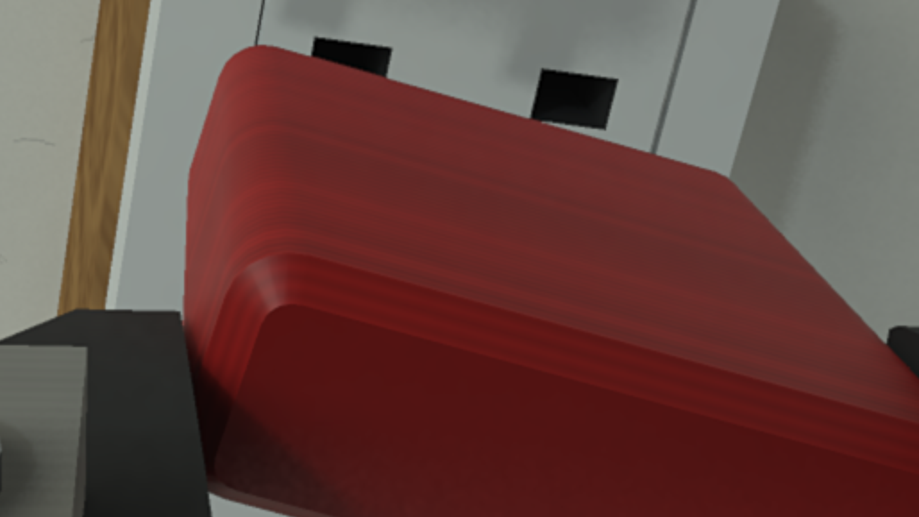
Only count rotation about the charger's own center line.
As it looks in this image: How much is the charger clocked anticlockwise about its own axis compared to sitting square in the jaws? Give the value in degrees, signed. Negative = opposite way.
-14
